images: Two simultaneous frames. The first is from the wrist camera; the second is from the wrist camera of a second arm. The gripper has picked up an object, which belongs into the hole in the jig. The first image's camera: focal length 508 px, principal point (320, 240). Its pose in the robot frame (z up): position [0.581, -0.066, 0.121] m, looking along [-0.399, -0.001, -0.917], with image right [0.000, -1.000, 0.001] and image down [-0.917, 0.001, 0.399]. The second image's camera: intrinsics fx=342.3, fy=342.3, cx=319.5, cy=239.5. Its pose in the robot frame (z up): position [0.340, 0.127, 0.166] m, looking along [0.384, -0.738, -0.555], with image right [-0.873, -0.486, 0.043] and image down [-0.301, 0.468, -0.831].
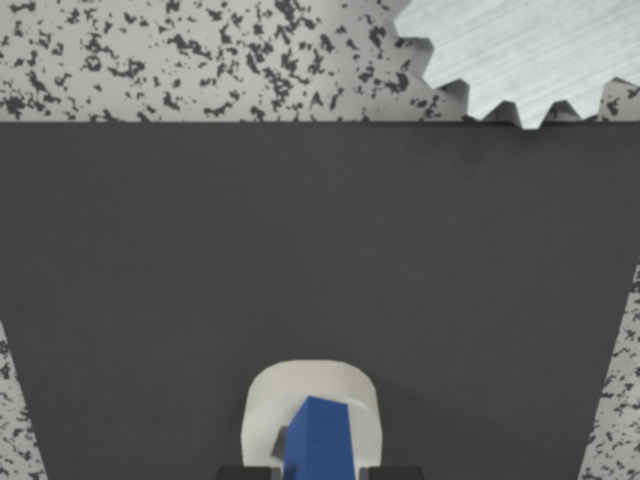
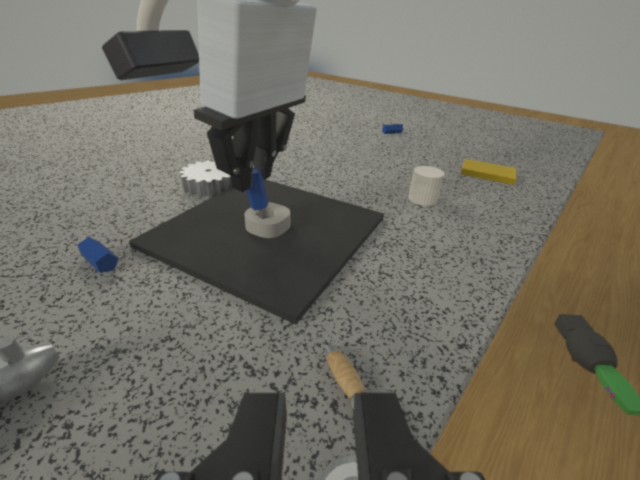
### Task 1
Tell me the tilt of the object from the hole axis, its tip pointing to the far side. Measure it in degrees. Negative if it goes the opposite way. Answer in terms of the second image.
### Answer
-8

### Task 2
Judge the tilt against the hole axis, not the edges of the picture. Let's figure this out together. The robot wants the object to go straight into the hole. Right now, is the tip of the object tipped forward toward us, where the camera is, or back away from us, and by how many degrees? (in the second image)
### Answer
Forward toward us, 8 degrees.

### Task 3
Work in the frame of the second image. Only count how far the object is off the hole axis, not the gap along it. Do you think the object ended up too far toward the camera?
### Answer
No

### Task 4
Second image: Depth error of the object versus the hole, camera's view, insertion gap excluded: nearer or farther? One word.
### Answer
farther

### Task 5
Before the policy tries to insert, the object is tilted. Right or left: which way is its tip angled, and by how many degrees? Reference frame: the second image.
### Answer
Right, 9 degrees

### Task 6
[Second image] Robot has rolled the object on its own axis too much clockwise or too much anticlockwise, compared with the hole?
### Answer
clockwise

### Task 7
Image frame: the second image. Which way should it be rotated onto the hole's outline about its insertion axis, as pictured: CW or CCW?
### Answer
CCW

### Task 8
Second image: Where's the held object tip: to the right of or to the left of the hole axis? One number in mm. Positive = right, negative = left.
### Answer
-4.3

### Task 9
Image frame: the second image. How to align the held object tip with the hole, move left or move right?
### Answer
Right
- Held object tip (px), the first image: (321, 424)
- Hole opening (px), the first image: (302, 448)
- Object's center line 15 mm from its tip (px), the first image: (322, 466)
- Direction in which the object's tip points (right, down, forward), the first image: [0.00, -0.19, 0.98]
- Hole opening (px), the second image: (265, 213)
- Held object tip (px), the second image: (259, 206)
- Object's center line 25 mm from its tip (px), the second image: (252, 177)
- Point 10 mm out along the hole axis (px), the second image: (265, 202)
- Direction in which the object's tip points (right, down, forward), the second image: [0.14, 0.88, 0.46]
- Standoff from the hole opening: 1.7 mm
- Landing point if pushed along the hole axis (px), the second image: (260, 208)
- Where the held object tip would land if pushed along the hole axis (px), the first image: (321, 419)
